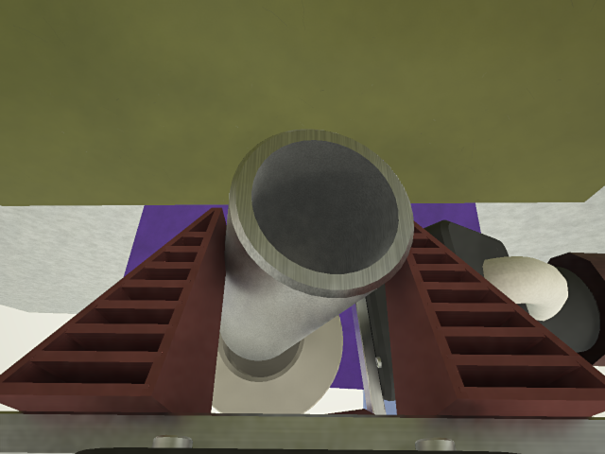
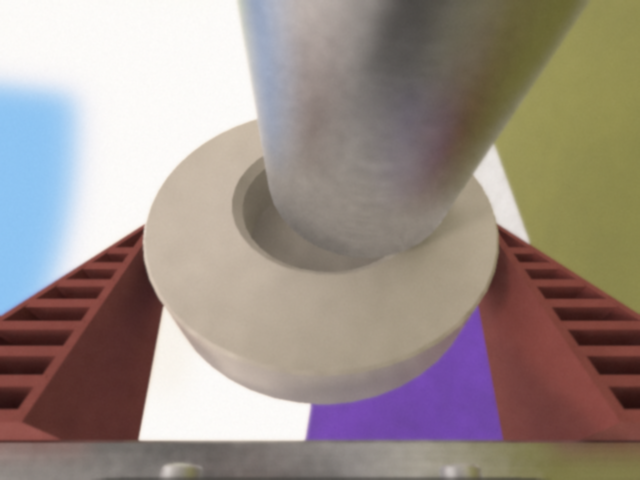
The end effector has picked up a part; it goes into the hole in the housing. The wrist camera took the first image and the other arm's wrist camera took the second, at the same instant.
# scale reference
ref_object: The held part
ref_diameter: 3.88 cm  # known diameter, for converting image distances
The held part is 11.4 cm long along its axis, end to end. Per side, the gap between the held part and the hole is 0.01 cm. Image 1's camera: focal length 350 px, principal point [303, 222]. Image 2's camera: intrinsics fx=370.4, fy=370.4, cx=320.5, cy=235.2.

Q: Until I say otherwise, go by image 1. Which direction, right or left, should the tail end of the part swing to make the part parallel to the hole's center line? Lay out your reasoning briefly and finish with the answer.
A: Leading end at [259, 317]
50 mm back along its center line: [276, 289]
If it were straight, that would be at [243, 295]
The difference has a component of 32.5 px right
At about 2.82 px/mm, that's 32.5 / 2.82 = 11.5 mm
Its tail end leans asin(11.5 / 50) = 13° that way, so its leading end points left
Answer: Left

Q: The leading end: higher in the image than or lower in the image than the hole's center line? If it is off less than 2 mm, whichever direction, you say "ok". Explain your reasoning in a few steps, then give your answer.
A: Leading end at [259, 317], hole at [261, 334]
Gap along the axis ≈ 6.9 mm
Pushed straight in, it lands at [261, 320]
Its miss has a component of 14.2 px up in the image
Scale that way ≈ 2.09 px/mm
Offset = 14.2 / 2.09 = 6.8 mm
Answer: Higher

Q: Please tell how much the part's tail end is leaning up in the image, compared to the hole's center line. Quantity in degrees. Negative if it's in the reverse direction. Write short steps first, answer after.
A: Leading end at [259, 317]
50 mm back along its center line: [276, 289]
If it were straight, that would be at [243, 295]
The difference has a component of 7.3 px up in the image
At about 2.81 px/mm, that's 7.3 / 2.81 = 2.6 mm
Its tail end leans asin(2.6 / 50) = 3° that way, so its leading end points down in the image
Answer: 3
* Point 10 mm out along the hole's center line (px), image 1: [258, 331]
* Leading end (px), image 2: [360, 173]
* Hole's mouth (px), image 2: [327, 195]
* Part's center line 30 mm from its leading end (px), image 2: [386, 45]
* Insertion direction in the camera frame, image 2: [0.00, 0.64, 0.77]
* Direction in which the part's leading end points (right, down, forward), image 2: [-0.03, 0.44, 0.90]
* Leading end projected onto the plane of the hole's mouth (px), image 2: [357, 196]

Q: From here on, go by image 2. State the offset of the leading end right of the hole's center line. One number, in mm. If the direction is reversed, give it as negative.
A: 6.8

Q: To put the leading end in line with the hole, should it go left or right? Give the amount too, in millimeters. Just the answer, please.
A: Left, 6.8 mm
